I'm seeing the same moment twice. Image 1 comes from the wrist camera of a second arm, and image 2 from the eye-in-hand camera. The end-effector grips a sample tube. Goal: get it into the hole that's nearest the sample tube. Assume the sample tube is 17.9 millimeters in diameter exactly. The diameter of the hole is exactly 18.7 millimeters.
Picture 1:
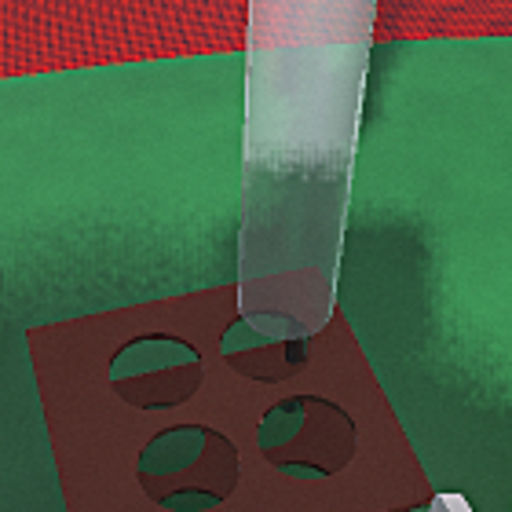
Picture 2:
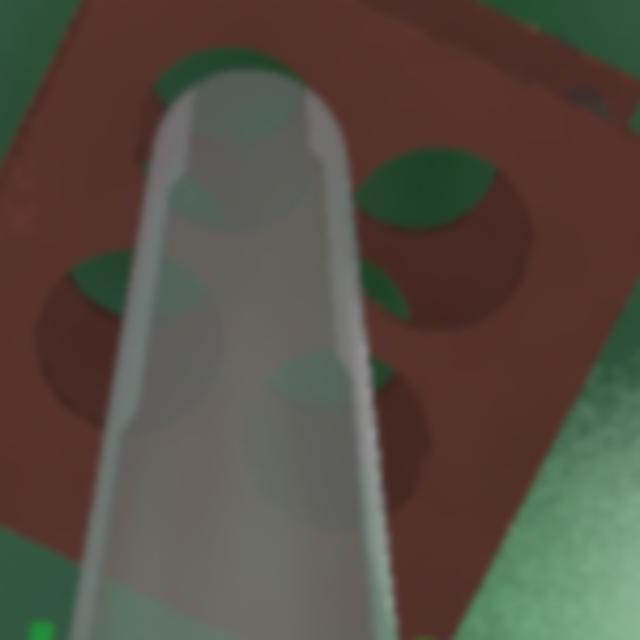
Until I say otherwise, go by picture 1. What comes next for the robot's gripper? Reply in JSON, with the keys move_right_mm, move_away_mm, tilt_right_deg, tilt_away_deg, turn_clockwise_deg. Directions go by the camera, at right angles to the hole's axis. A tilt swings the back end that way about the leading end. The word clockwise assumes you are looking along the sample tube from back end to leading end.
{"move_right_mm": -2.8, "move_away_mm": -0.2, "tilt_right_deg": 0, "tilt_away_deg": 0, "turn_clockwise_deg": 0}
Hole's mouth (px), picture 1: (267, 344)
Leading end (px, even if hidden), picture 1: (285, 306)
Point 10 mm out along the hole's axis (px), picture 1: (270, 310)
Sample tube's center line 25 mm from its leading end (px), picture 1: (294, 208)
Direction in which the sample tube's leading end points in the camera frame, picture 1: [-0.05, 0.63, 0.77]
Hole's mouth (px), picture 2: (229, 139)
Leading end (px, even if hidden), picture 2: (249, 161)
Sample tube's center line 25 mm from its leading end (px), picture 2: (245, 277)
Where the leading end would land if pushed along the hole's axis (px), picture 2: (250, 119)
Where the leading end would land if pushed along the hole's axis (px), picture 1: (281, 344)
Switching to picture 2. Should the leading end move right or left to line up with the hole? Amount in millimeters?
2.0 mm left
